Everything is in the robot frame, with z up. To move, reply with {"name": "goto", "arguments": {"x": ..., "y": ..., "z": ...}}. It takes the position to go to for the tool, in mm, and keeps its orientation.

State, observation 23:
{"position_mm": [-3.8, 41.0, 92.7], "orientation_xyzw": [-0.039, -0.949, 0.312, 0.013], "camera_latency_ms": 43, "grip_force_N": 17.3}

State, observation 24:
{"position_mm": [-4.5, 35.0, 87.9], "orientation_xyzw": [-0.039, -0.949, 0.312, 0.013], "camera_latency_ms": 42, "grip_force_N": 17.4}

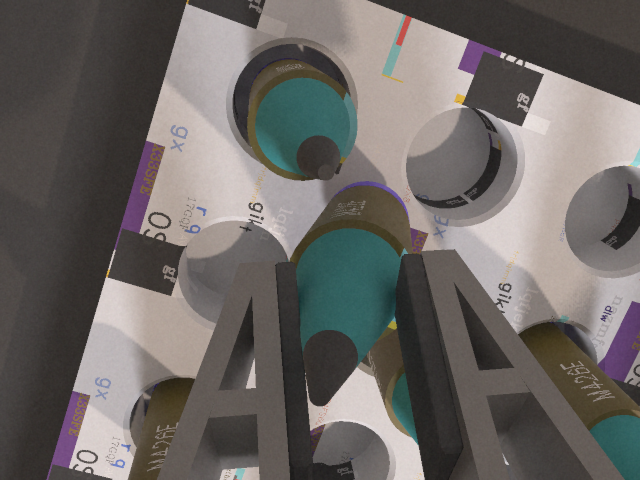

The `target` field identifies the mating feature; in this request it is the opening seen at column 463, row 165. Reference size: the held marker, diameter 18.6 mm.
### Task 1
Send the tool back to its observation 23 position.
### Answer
{"name": "goto", "arguments": {"x": -3.8, "y": 41.0, "z": 92.7}}
